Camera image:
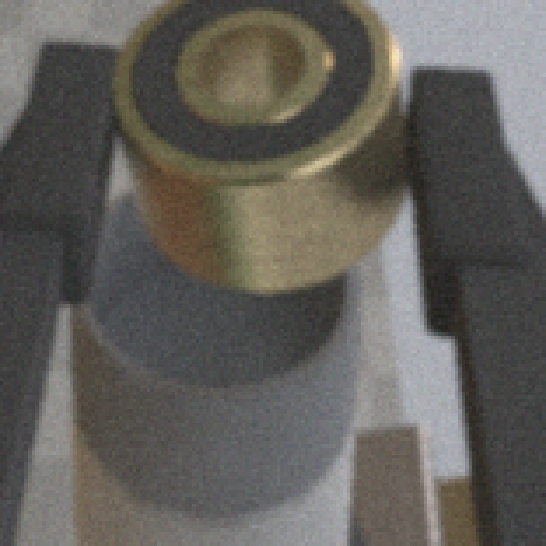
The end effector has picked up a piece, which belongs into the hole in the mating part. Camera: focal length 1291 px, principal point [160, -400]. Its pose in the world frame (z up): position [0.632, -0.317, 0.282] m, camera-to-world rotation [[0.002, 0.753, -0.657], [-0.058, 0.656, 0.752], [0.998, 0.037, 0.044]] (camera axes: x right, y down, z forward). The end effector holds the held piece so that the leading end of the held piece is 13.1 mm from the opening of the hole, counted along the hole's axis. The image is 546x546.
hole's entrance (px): [215, 272]
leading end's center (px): [271, 167]
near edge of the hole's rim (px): [209, 387]
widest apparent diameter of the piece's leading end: 277 px
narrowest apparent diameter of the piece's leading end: 224 px
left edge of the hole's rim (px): [86, 263]
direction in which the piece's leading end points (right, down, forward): [0.17, 0.90, 0.40]
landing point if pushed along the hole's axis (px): [265, 311]
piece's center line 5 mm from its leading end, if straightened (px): [273, 108]
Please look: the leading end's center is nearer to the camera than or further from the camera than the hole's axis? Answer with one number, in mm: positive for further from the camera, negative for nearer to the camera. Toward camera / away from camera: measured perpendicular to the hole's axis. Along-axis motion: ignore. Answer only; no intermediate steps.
-3
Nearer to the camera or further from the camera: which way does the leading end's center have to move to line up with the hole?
further
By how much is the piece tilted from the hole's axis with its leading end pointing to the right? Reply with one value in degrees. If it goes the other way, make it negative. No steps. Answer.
10
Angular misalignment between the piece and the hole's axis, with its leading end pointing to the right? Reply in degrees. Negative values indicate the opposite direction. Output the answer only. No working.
10
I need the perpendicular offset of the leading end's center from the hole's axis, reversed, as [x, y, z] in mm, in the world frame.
[-3.1, 2.0, -3.4]
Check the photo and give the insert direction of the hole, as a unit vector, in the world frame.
[0.51, 0.86, 0.04]
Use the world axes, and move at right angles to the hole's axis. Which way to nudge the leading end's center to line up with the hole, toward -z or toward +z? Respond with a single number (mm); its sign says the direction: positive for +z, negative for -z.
-3
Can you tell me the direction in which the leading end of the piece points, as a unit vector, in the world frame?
[0.42, 0.88, 0.22]
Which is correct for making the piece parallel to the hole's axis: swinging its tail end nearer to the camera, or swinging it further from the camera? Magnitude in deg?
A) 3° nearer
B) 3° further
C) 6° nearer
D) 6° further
D
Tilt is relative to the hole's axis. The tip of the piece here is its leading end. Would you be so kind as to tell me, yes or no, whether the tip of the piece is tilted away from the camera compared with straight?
Yes
